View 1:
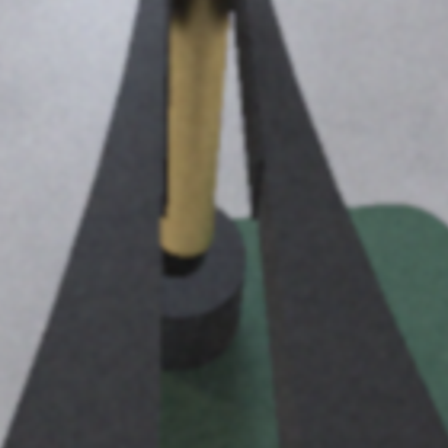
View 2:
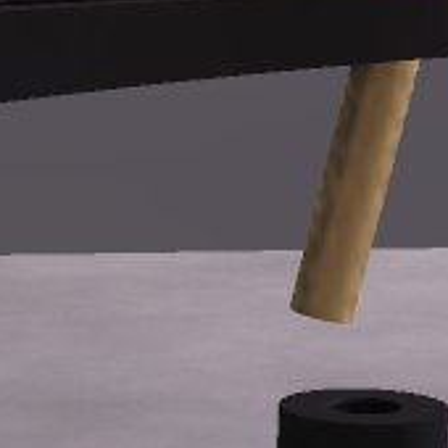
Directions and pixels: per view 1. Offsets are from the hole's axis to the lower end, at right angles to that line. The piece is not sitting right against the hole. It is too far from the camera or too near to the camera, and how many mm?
Too near to the camera, by 6.6 mm.
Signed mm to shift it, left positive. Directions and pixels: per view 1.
1.2 mm
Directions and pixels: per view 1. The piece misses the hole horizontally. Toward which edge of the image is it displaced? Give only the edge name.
right
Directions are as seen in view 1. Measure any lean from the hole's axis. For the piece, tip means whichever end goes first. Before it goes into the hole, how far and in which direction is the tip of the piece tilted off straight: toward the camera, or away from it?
12° toward the camera
